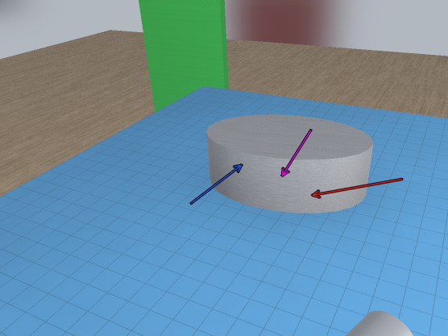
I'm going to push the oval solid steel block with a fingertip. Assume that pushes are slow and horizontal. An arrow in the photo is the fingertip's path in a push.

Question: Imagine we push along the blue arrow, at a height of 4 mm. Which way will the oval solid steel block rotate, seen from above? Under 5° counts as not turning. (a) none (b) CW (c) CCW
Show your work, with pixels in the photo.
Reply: The push goes from (191, 203) to (241, 165).
In the photo, it goes mostly right.
The center of mass is at (285, 160). Projected to the push's height, it's at (285, 178).
The push's line passes above the center of mass.
Pushing right, above the center of mass, turns it clockwise.
Answer: b
